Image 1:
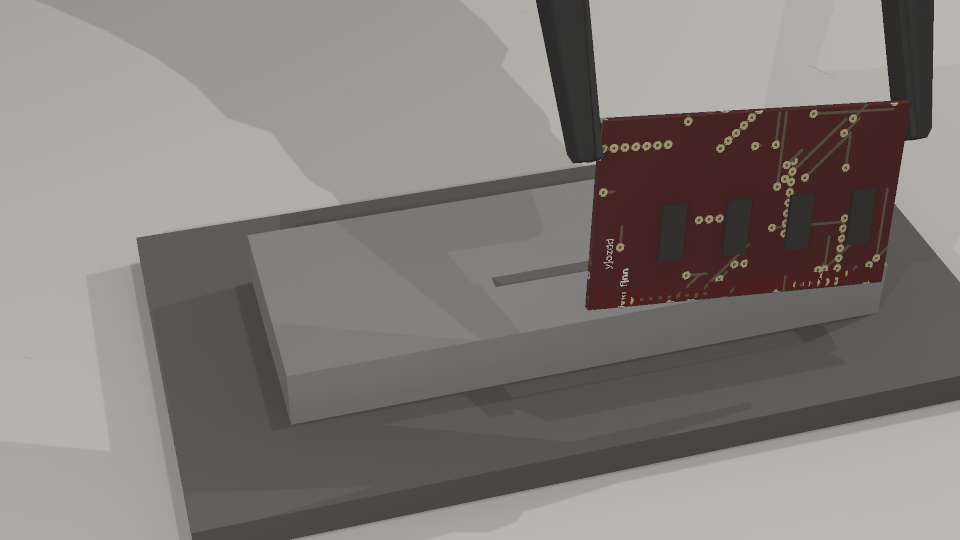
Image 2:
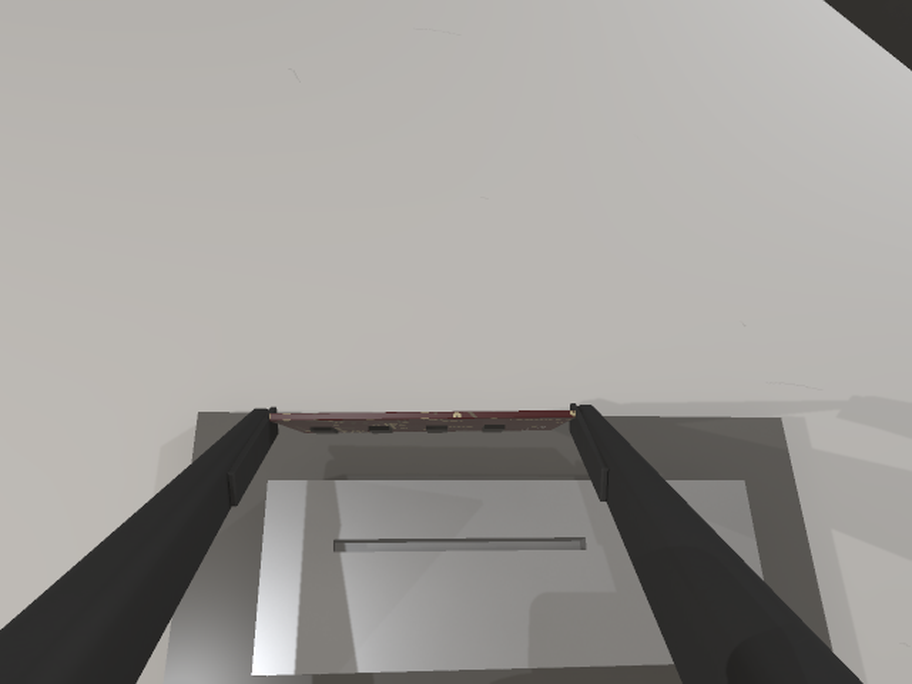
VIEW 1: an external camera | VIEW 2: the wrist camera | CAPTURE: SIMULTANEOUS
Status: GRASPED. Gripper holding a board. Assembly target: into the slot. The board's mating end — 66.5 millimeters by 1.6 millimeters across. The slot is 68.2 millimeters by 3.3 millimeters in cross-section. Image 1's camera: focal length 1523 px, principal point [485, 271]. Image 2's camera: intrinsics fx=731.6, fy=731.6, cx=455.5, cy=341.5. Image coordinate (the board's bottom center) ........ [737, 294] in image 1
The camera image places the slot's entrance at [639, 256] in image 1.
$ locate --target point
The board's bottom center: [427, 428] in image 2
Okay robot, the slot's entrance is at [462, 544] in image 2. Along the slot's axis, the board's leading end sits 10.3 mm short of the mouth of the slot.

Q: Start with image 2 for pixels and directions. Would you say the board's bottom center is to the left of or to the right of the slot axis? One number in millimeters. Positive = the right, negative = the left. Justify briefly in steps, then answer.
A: Bottom at [427, 428], slot at [462, 544]
Gap along the axis ≈ 10.3 mm
Pushed straight in, it lands at [425, 440]
Its miss has a component of 37.6 px to the left
Scale that way ≈ 3.61 px/mm
Offset = 37.6 / 3.61 = 10.4 mm
Answer: -10.4
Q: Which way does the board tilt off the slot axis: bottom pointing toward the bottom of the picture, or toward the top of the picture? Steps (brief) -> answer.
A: Bottom at [427, 428]
30 mm back along its center line: [424, 419]
If it were straight, that would be at [436, 389]
The difference has a component of 29.2 px toward the bottom of the picture
At about 4.06 px/mm, that's 29.2 / 4.06 = 7.2 mm
Its upper end leans asin(7.2 / 30) = 14° that way, so its bottom points toward the top of the picture
Answer: up
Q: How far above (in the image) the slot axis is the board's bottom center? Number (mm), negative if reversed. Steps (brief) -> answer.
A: Bottom at [427, 428], slot at [462, 544]
Gap along the axis ≈ 10.3 mm
Pushed straight in, it lands at [425, 440]
Its miss has a component of 103.6 px toward the top of the picture
Scale that way ≈ 3.6 px/mm
Offset = 103.6 / 3.6 = 28.8 mm
Answer: 28.8
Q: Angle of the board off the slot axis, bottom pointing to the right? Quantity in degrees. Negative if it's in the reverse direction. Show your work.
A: Bottom at [427, 428]
30 mm back along its center line: [424, 419]
If it were straight, that would be at [436, 389]
The difference has a component of 11.7 px to the left
At about 4.3 px/mm, that's 11.7 / 4.3 = 2.7 mm
Its upper end leans asin(2.7 / 30) = 5° that way, so its bottom points to the right
Answer: 5
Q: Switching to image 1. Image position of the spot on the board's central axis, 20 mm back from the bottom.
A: [748, 204]
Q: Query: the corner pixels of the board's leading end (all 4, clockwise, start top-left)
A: [590, 307], [872, 279], [876, 283], [593, 310]
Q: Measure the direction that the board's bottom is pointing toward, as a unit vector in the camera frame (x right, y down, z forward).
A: [-0.04, 0.91, 0.41]
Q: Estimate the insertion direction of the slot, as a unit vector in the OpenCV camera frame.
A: [-0.02, 0.77, 0.63]
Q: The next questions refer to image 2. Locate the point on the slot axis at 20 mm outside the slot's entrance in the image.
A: [471, 530]
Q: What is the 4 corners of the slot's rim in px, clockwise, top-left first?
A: [333, 539], [585, 537], [586, 549], [333, 552]
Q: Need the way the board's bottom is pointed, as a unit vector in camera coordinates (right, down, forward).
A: [-0.01, 0.19, 0.98]
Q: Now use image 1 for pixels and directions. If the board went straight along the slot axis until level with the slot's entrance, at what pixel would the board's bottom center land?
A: [731, 332]
